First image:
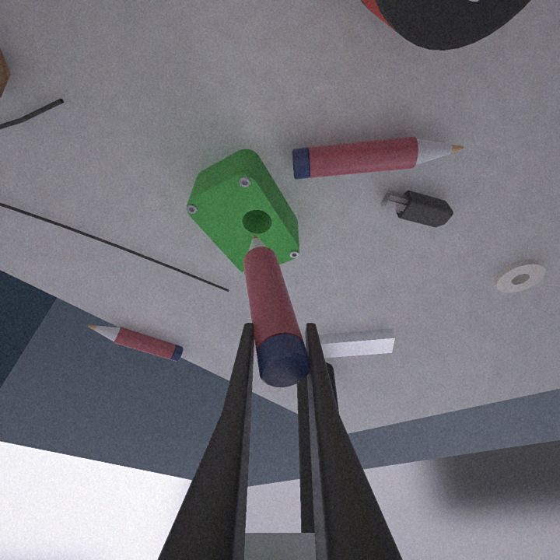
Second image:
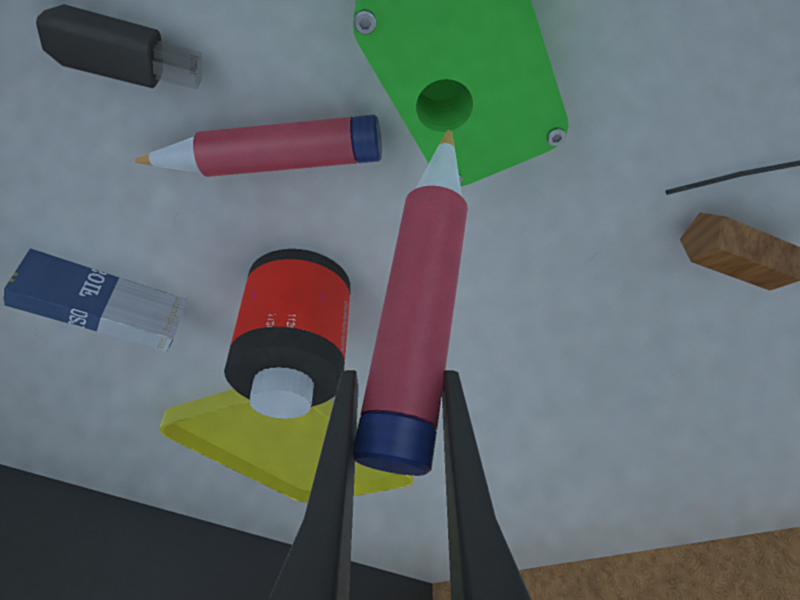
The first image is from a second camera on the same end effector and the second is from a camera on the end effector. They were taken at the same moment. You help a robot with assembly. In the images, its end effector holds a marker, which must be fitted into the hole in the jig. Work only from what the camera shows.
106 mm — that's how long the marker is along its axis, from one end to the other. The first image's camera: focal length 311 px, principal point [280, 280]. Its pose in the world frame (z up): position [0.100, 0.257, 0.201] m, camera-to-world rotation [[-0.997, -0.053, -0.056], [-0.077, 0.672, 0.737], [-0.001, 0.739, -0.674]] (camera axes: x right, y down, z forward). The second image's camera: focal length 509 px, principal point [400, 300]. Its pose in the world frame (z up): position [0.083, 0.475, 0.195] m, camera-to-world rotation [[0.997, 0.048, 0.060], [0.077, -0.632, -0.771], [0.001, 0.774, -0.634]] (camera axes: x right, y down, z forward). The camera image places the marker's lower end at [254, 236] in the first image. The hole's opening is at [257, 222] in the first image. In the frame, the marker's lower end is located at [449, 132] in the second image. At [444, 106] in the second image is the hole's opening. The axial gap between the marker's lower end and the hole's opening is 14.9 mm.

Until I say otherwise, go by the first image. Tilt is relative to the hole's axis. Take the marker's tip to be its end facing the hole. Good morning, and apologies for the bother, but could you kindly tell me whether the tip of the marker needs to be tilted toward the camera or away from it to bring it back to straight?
Toward

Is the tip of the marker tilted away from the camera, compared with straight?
Yes

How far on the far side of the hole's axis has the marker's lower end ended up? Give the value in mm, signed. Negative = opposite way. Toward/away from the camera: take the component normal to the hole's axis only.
0

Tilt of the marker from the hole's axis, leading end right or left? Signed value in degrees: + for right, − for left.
-8

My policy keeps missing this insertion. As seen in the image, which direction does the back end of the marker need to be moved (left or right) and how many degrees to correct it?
Left, 8 degrees

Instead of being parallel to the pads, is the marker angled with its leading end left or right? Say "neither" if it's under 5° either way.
left

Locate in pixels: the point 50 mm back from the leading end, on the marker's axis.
[265, 282]

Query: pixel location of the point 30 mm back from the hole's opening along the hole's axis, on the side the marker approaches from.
[254, 253]

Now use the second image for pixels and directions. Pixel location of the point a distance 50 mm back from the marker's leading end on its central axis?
[426, 262]

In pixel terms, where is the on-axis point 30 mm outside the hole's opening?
[449, 159]

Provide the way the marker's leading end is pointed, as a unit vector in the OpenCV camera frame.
[0.17, -0.88, 0.45]

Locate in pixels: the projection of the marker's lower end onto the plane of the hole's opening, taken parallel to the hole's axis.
[446, 107]

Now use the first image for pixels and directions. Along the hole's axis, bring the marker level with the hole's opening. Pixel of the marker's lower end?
[255, 221]
